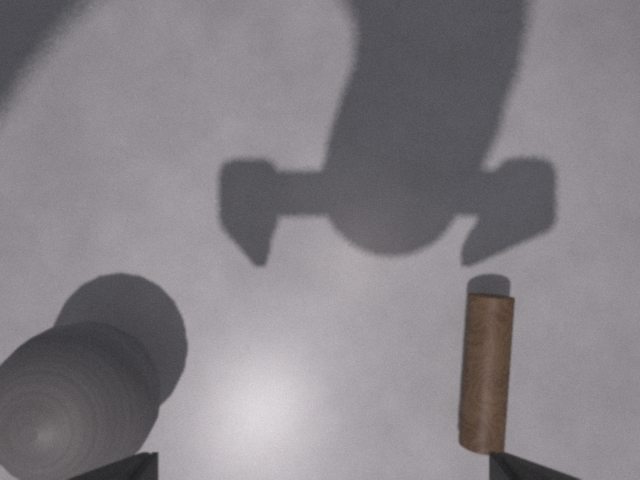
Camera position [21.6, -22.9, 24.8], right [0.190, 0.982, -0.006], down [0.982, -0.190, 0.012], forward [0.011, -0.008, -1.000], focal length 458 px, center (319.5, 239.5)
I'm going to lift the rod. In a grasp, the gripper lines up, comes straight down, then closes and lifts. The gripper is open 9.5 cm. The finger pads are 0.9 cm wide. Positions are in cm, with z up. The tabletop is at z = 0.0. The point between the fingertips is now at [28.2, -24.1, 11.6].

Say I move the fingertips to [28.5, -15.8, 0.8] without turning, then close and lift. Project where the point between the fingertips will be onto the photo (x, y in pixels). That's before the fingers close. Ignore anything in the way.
[480, 337]

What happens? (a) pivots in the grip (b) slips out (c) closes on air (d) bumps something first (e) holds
e

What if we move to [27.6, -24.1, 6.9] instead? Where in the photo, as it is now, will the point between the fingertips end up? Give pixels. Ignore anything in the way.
[320, 390]

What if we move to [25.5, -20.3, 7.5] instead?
[410, 321]

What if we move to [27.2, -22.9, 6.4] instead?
[347, 371]

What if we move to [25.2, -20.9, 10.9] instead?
[409, 335]

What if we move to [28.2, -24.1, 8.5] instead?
[323, 423]
